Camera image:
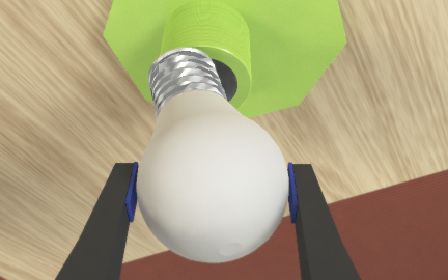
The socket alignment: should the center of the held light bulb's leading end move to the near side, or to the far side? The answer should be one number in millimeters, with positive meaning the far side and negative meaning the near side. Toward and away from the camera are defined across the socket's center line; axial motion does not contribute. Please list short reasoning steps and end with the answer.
Leading end at (181, 73), socket at (203, 84)
Gap along the axis ≈ 3.0 mm
Pushed straight in, it lands at (182, 68)
Its miss has a component of 14.2 px to the near side
Scale that way ≈ 2.01 px/mm
Offset = 14.2 / 2.01 = 7.1 mm
Answer: 7.1
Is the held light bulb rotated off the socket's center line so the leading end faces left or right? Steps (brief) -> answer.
Leading end at (181, 73)
50 mm back along its center line: (209, 173)
If it were straight, that would be at (170, 178)
The difference has a component of 38.6 px right
At about 3.28 px/mm, that's 38.6 / 3.28 = 11.8 mm
Its back end leans asin(11.8 / 50) = 14° that way, so its leading end points left
Answer: Left
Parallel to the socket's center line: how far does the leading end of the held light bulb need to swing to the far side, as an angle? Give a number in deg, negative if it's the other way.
-2
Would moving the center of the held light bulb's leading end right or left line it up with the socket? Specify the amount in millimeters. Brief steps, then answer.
Leading end at (181, 73), socket at (203, 84)
Gap along the axis ≈ 3.0 mm
Pushed straight in, it lands at (182, 68)
Its miss has a component of 22.8 px left
Scale that way ≈ 2.59 px/mm
Offset = 22.8 / 2.59 = 8.8 mm
Answer: Right, 8.8 mm
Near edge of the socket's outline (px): (206, 57)
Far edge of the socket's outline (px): (201, 109)
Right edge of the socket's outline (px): (237, 87)
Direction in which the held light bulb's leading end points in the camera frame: [-0.23, -0.71, 0.67]
